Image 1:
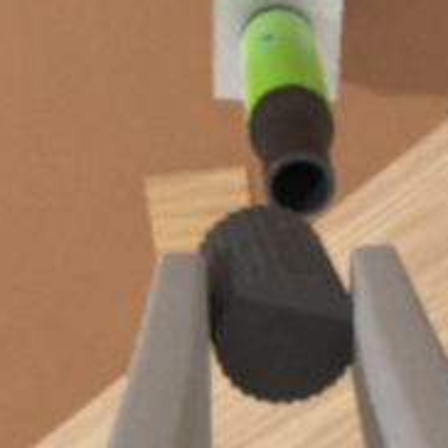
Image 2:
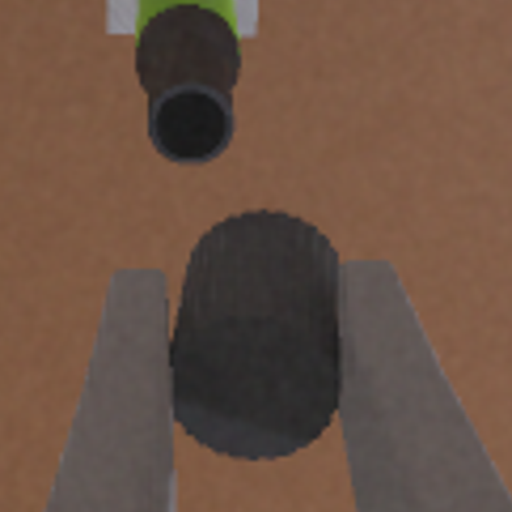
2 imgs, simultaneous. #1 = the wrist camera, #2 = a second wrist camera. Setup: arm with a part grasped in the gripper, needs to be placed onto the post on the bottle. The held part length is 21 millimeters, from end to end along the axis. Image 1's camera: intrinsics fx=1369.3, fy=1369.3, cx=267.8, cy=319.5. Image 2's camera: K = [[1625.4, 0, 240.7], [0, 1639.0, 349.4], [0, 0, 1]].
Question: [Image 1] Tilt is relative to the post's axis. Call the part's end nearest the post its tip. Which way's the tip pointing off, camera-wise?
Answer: Away from the camera.

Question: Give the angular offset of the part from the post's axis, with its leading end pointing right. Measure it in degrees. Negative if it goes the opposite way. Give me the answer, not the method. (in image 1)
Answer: -7.2

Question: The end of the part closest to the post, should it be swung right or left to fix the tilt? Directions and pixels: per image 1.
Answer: It should be swung right.

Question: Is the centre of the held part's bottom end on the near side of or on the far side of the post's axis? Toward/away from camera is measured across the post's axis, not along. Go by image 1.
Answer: Near side

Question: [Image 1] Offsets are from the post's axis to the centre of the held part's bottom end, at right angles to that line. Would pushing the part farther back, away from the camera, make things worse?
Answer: No

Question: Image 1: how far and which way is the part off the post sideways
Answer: 7.0 mm left

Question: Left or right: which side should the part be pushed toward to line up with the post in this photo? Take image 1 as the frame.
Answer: right
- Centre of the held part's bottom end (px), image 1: [259, 266]
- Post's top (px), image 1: [300, 186]
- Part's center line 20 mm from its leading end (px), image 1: [286, 335]
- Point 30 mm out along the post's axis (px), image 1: [314, 278]
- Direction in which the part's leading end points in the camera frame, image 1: [-0.16, -0.44, 0.88]
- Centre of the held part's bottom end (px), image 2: [265, 280]
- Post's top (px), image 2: [190, 125]
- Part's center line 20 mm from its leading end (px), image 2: [252, 383]
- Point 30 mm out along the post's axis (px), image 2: [195, 228]
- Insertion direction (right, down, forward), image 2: [-0.04, -0.50, 0.86]
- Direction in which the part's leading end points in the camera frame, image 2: [0.08, -0.55, 0.83]
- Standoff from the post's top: 34.3 mm
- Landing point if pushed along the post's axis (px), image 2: [250, 156]
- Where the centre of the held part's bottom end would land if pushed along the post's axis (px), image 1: [251, 161]
